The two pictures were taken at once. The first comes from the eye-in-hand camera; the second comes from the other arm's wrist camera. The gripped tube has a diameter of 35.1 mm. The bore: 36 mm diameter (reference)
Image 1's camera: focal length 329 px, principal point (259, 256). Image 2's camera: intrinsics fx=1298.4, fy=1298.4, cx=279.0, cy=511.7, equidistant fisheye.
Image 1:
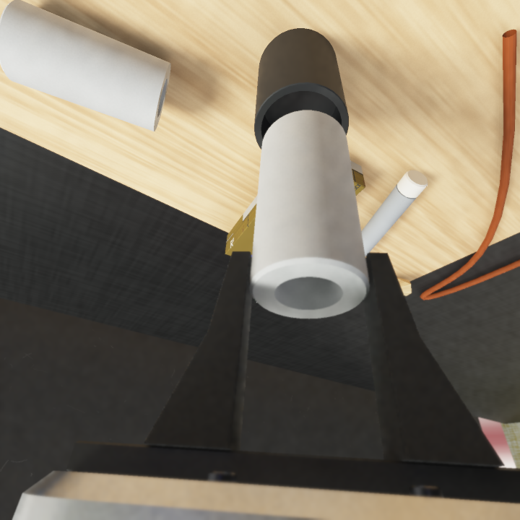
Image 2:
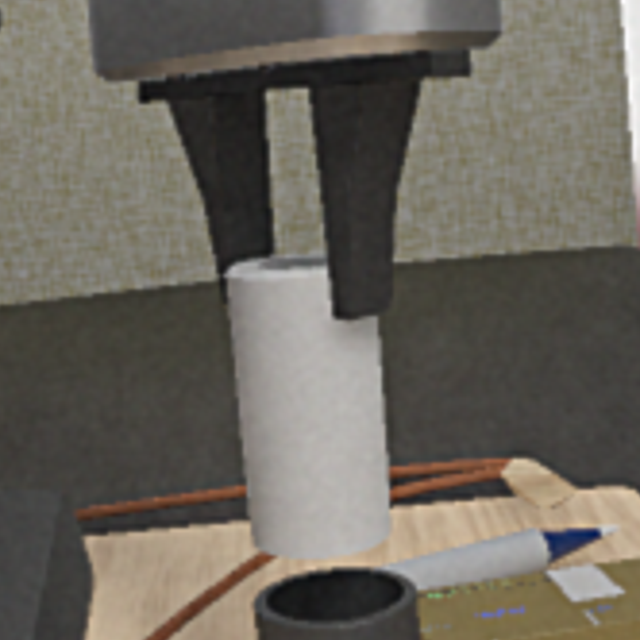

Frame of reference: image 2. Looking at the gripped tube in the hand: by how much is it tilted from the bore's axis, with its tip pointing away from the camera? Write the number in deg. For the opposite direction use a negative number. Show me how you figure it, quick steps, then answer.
If it were straight, the gripped tube would be seen about 72° from end-on
It's seen about 70° from end-on
Its tail end leans 72 - 70 = 2° closer to the camera, so its tip points farther from the camera
So: 2
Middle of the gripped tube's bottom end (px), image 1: (303, 149)
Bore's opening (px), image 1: (300, 130)
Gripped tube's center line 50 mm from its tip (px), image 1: (306, 245)
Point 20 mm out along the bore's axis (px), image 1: (302, 158)
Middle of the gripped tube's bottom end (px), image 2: (321, 533)
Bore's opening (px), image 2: (334, 594)
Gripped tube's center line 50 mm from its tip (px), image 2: (305, 338)
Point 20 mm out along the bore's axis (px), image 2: (328, 520)
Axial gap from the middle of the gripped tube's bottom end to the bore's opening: 17.1 mm
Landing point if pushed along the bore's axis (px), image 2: (327, 597)
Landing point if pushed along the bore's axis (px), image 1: (302, 125)

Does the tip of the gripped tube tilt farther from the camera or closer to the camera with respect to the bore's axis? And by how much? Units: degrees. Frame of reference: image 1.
0 degrees
